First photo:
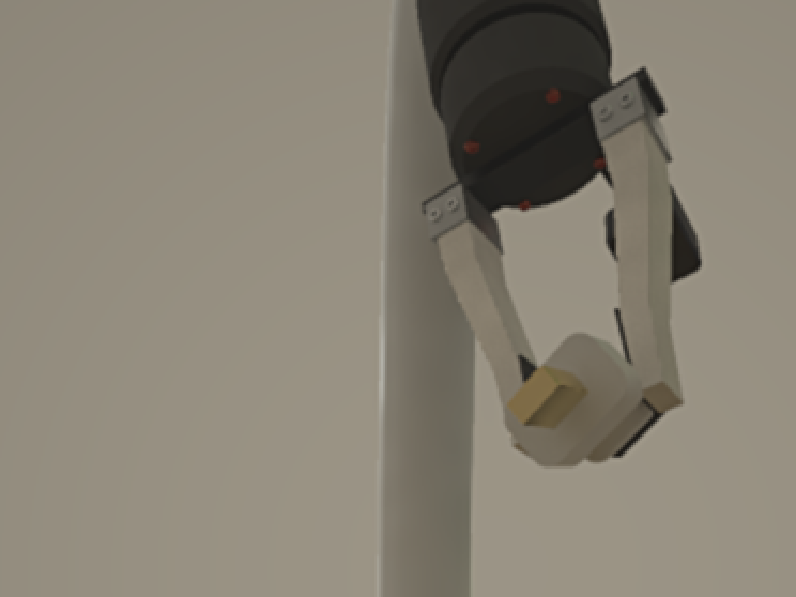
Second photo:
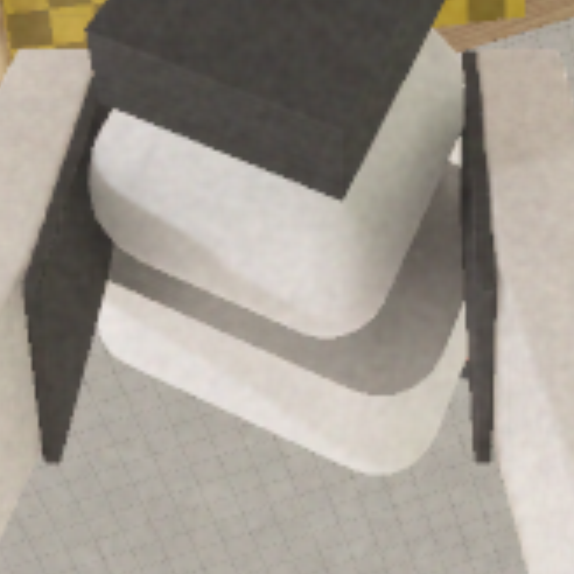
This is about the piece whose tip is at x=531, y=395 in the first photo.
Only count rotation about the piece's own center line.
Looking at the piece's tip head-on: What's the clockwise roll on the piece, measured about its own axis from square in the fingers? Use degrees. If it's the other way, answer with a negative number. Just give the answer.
-23
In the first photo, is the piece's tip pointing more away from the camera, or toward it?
toward
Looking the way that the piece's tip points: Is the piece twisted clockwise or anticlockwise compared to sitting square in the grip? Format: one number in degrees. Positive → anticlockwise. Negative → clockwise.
-23
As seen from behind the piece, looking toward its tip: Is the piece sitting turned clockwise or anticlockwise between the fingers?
clockwise
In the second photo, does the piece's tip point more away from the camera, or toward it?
away
